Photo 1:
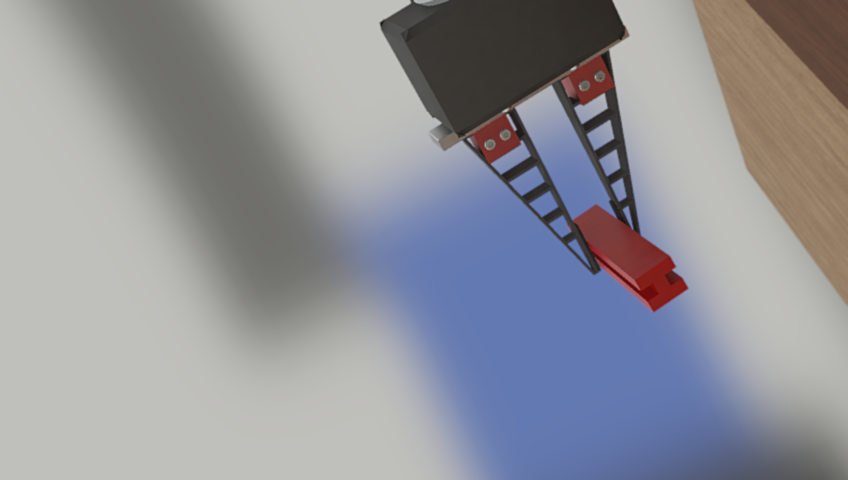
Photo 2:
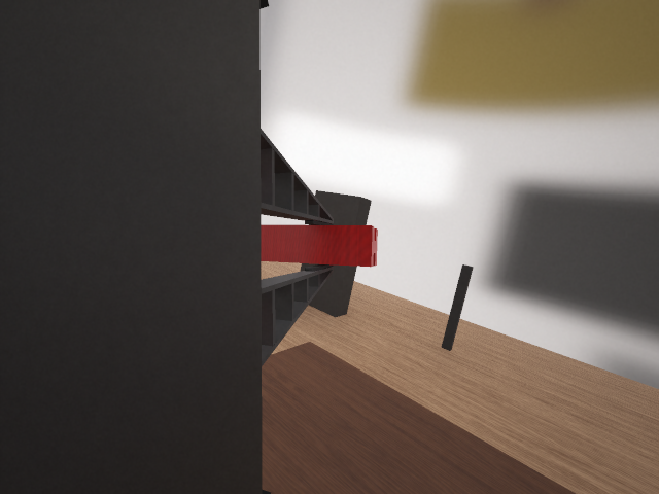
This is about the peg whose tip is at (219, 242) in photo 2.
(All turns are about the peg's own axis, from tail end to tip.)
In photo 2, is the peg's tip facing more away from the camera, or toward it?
Away

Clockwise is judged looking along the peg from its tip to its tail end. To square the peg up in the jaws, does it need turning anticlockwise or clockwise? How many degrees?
Clockwise, 3°

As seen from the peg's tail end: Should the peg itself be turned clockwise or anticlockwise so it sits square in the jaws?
Anticlockwise
